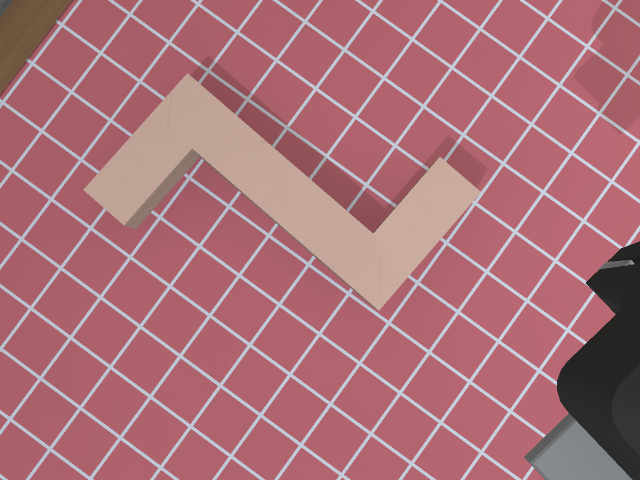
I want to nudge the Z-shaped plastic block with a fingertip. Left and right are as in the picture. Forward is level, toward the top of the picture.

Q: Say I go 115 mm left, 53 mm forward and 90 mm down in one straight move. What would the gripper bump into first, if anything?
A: Nothing
